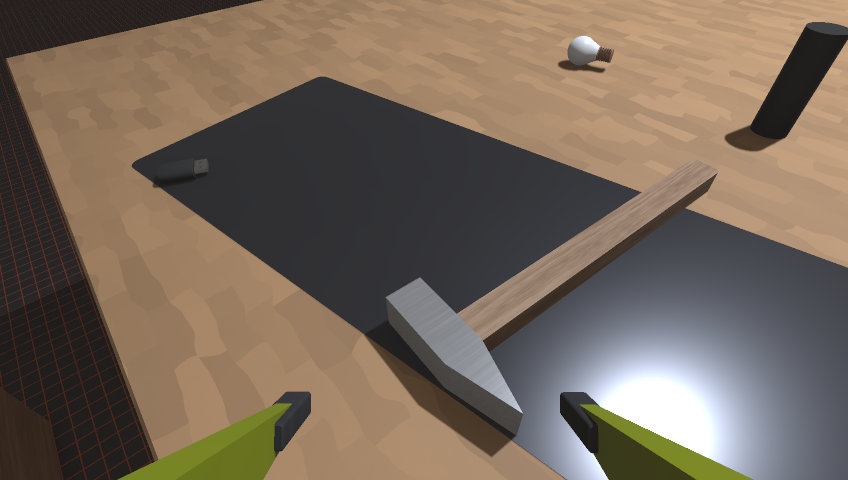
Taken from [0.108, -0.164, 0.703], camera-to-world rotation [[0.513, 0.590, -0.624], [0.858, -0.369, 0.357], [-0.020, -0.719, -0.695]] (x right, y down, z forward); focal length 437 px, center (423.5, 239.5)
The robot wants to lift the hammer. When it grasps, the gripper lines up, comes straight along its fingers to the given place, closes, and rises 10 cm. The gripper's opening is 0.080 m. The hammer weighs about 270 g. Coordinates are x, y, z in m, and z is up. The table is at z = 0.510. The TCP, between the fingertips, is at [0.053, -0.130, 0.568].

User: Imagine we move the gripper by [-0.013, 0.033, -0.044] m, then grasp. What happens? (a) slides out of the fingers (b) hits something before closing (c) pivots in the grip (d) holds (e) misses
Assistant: d
